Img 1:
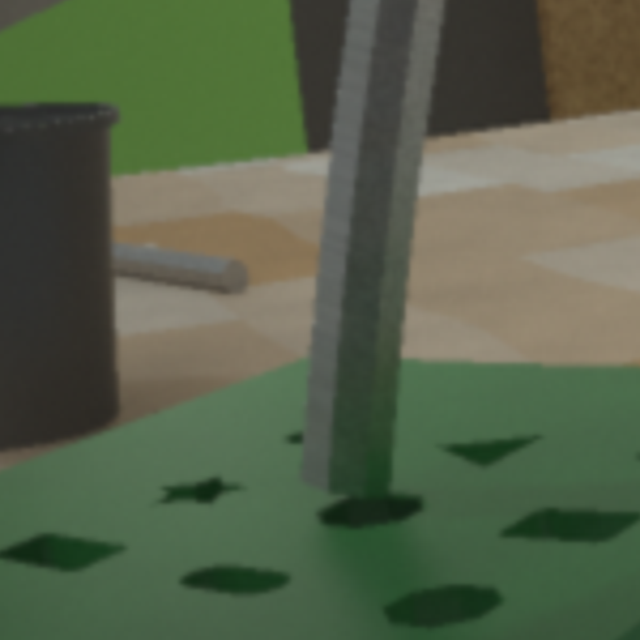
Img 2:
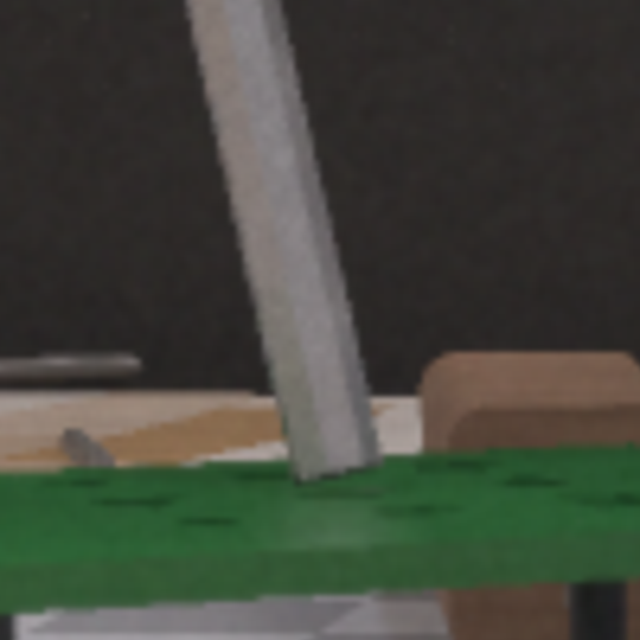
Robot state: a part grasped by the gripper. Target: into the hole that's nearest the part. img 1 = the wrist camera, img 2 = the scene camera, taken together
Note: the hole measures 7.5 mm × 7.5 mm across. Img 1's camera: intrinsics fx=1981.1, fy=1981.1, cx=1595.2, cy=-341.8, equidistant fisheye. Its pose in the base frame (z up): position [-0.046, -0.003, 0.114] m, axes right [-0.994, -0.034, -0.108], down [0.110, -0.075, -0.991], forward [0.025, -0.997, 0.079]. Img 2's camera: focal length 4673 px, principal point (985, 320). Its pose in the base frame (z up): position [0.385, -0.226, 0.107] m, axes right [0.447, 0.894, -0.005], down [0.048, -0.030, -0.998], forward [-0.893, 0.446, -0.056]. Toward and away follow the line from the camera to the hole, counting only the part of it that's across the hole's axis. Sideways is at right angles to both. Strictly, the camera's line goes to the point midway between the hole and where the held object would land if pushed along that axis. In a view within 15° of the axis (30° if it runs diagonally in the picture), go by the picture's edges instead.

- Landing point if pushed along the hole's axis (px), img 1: (350, 504)
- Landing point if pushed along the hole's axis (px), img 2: (339, 495)
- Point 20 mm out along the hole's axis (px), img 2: (335, 229)
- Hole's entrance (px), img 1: (371, 509)
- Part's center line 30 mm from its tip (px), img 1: (388, 61)
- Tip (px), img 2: (339, 474)

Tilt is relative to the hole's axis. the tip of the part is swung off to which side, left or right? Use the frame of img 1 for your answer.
left

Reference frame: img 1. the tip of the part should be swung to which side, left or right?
right

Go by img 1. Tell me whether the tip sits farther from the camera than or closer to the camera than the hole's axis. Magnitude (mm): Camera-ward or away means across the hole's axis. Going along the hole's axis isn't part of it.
Farther, 2.3 mm
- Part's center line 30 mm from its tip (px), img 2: (253, 91)
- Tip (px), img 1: (345, 482)
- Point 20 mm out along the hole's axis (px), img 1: (319, 225)
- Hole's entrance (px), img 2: (338, 492)

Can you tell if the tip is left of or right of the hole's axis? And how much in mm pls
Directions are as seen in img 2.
Right, 0.1 mm

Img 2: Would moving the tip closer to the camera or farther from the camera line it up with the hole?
Farther
